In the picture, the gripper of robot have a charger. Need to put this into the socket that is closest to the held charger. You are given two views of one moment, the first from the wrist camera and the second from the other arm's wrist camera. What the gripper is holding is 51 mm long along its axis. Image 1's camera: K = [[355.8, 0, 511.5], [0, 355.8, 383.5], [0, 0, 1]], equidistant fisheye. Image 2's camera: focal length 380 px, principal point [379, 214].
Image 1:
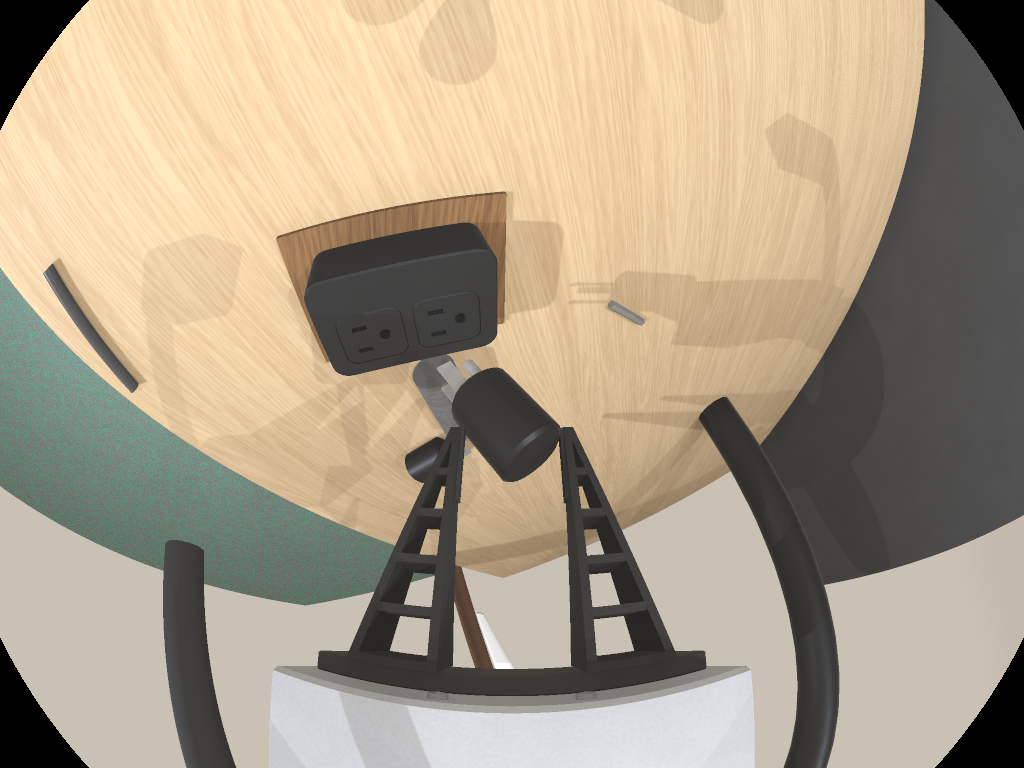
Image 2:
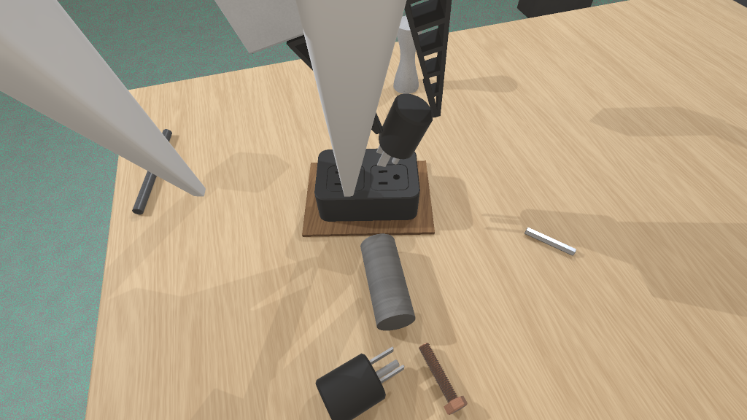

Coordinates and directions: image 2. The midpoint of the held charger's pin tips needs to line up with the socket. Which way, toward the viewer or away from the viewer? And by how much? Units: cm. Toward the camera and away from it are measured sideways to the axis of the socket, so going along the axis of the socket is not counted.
0.62 cm away
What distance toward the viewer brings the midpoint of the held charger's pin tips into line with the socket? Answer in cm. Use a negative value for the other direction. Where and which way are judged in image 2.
-0.62
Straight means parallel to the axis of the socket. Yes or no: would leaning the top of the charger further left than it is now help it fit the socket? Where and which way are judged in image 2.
yes
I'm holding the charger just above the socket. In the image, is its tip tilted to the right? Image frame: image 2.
No
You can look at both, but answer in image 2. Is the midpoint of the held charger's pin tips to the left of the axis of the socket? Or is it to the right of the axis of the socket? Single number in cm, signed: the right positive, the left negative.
-0.19
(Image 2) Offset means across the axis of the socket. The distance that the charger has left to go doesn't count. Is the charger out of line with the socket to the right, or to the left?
left
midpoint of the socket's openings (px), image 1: [448, 320]
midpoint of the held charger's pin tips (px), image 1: [455, 369]
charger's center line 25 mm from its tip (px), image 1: [490, 408]
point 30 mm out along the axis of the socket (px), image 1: [462, 366]
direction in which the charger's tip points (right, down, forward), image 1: [-0.61, -0.62, 0.50]
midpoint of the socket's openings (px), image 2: [389, 177]
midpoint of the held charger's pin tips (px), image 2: [387, 160]
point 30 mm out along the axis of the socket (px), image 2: [389, 150]
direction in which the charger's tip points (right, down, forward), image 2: [-0.33, 0.56, 0.76]
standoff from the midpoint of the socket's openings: 2.52 cm
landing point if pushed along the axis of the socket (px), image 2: [386, 182]
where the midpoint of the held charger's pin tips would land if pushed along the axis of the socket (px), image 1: [444, 331]
